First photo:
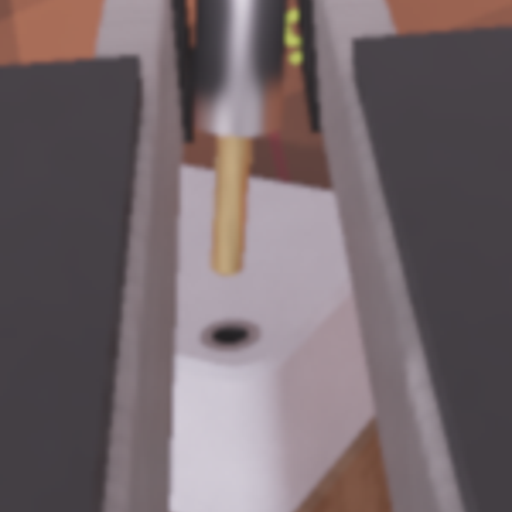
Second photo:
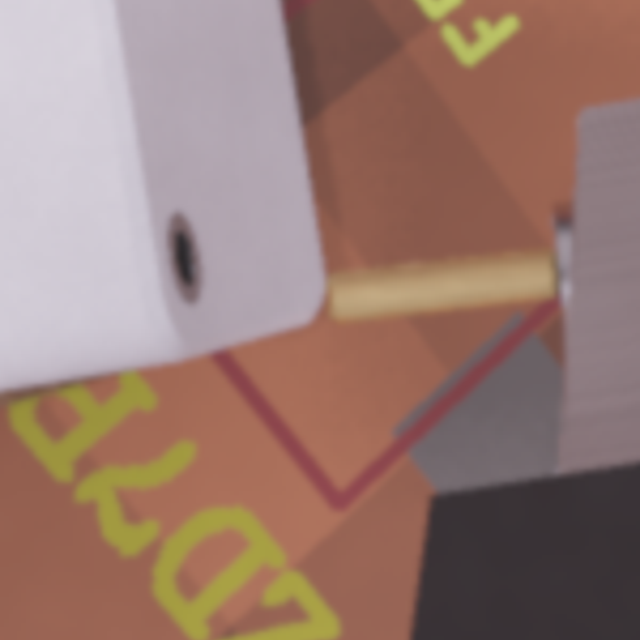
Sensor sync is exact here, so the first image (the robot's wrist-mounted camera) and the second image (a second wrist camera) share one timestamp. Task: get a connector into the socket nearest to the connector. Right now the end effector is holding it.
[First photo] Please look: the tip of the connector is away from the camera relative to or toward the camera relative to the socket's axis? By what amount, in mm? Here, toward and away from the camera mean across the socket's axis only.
Toward, 8.9 mm

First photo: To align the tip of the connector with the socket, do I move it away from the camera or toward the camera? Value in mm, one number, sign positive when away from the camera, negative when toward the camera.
8.9

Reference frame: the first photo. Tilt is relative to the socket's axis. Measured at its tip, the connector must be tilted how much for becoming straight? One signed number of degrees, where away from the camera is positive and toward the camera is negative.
+6°

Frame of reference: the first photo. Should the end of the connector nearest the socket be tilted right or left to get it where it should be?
right

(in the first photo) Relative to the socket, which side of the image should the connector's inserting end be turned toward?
Right
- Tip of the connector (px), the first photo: [226, 272]
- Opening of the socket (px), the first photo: [230, 335]
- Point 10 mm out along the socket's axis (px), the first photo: [224, 261]
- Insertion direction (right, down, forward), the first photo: [0.07, 0.97, 0.23]
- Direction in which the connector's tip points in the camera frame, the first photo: [-0.06, 0.99, 0.12]
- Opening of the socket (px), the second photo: [184, 258]
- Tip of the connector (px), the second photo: [327, 299]
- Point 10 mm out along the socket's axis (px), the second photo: [303, 238]
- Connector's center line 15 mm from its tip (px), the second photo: [521, 276]
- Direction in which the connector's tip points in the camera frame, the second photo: [-0.99, 0.11, -0.10]
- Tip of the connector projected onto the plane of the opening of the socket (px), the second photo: [163, 326]
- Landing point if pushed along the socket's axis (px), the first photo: [234, 373]

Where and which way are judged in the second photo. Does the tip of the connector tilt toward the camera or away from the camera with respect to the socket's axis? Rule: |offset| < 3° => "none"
Toward

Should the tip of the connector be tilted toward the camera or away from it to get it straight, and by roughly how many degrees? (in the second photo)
Away from the camera, 10°
